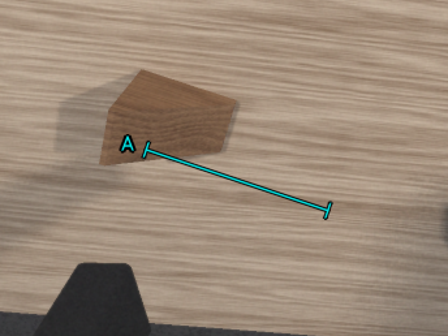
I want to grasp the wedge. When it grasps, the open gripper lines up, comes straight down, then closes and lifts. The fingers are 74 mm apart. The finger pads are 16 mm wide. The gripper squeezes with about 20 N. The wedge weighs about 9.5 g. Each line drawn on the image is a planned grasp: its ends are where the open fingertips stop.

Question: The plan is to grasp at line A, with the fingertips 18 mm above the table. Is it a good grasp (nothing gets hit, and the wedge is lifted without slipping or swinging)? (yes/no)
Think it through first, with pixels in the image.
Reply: Open fingertips: (146, 149) and (327, 210)
Way in: a finger hits the wedge at (110, 164).
Answer: no
